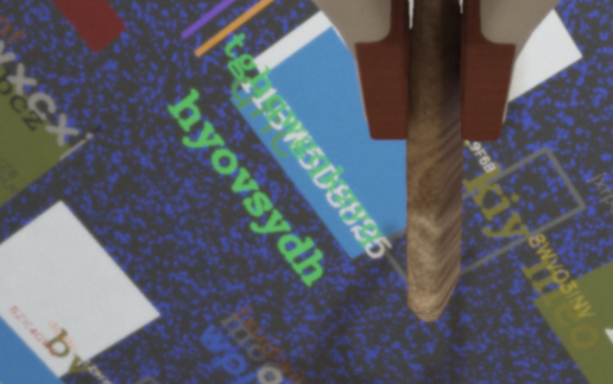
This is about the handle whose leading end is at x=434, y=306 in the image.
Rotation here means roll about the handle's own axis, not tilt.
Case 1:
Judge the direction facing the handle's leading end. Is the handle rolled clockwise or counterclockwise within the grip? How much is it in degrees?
counterclockwise, 19 deg
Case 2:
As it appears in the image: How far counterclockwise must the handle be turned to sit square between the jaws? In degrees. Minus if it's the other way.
19
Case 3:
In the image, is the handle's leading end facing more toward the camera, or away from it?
away
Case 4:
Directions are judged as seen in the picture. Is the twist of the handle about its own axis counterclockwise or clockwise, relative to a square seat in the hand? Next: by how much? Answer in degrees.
clockwise, 19 deg
